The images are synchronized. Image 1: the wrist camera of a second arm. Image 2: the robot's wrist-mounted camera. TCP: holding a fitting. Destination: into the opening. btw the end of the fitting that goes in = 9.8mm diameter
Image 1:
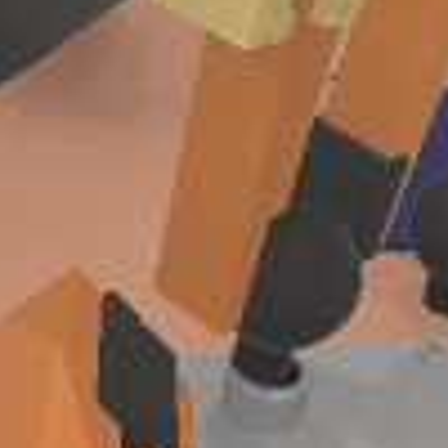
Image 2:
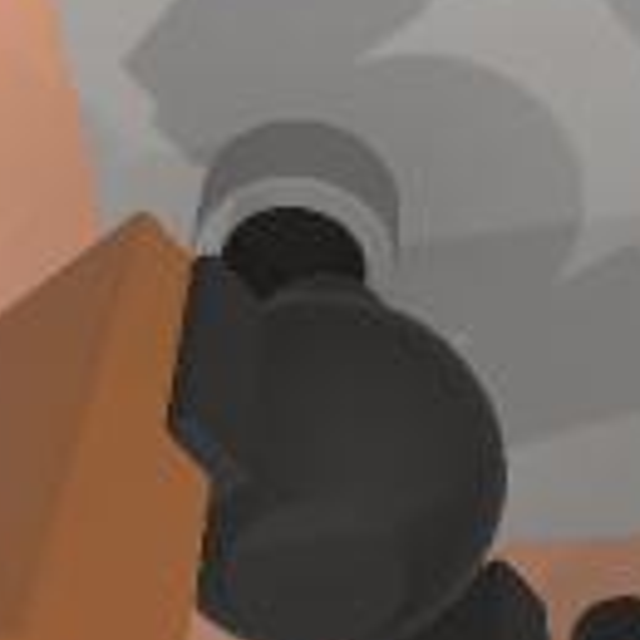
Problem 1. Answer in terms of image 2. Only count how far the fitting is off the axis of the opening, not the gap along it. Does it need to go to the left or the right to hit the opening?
left
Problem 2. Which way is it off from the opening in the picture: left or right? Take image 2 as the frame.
Right
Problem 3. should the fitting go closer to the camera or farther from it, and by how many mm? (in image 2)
closer to the camera, 2.9 mm
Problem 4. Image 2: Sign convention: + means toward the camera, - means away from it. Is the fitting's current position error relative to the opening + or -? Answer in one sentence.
The error is -.
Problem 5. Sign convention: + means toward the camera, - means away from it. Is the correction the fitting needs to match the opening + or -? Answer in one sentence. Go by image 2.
The correction is +.
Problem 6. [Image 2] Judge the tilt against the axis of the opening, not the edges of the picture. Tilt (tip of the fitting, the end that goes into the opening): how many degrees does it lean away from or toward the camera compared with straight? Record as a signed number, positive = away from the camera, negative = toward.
4°
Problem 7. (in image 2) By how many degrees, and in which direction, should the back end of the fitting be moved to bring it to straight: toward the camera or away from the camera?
4°, away from the camera
